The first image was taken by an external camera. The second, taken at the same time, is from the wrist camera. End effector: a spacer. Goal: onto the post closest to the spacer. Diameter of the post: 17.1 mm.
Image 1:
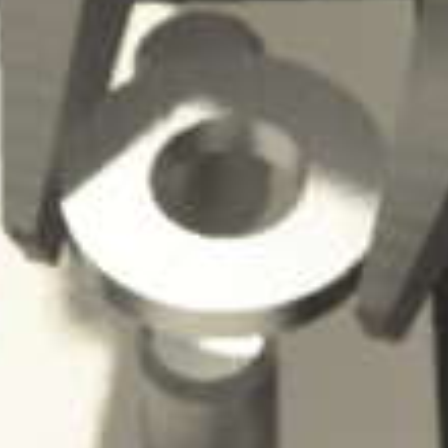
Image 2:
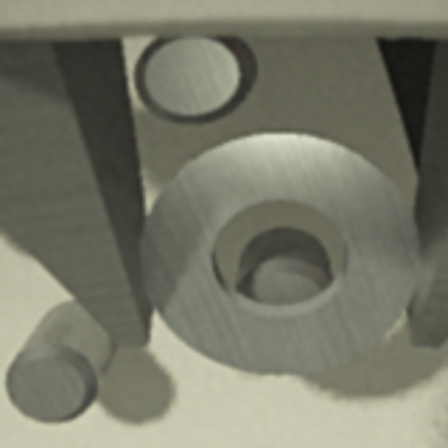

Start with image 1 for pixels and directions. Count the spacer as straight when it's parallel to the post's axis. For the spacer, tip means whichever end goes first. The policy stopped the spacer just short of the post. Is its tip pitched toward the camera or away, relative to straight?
Its tip is pitched toward the camera.
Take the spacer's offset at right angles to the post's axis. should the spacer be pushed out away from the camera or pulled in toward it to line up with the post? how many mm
pulled in toward the camera, 12.1 mm
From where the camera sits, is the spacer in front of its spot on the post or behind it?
behind
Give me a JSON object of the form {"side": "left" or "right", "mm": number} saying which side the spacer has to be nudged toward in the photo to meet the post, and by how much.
{"side": "left", "mm": 3.1}
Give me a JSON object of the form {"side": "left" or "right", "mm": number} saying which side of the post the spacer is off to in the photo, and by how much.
{"side": "right", "mm": 3.1}
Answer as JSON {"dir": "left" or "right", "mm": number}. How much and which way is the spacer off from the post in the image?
{"dir": "right", "mm": 3.1}
